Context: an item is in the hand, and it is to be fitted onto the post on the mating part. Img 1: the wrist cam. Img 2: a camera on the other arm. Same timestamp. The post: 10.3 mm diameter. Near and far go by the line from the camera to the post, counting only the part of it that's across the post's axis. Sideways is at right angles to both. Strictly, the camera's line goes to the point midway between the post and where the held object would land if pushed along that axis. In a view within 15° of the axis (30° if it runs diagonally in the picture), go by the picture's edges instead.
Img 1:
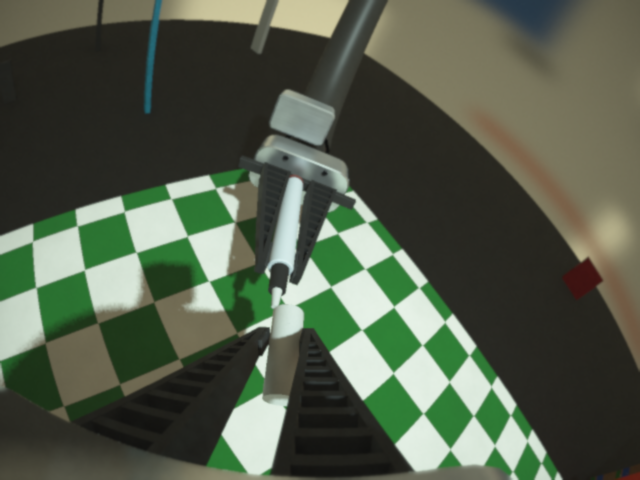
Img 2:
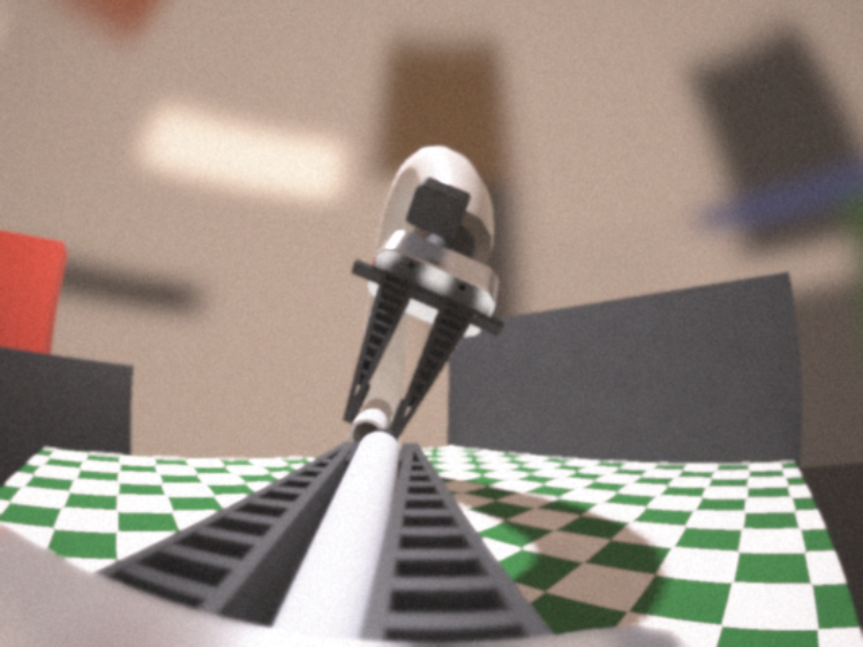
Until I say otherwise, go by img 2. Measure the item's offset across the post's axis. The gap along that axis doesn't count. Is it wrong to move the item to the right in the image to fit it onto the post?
No
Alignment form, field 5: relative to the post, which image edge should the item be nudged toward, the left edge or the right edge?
Right edge
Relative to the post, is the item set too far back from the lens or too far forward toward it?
Too far back from the lens, 4 mm.
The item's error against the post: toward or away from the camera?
Away
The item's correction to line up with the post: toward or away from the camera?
Toward
